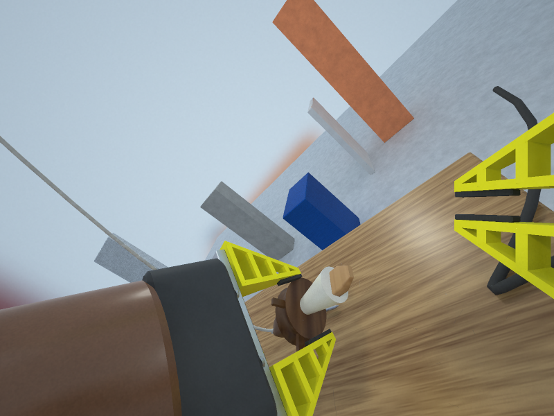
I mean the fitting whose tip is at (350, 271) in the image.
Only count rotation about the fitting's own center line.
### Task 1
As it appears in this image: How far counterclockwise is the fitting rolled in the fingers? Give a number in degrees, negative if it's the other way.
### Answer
-31

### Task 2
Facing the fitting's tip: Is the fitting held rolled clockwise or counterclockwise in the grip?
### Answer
clockwise

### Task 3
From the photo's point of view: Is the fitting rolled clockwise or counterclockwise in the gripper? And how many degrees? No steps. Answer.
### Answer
clockwise, 31 degrees
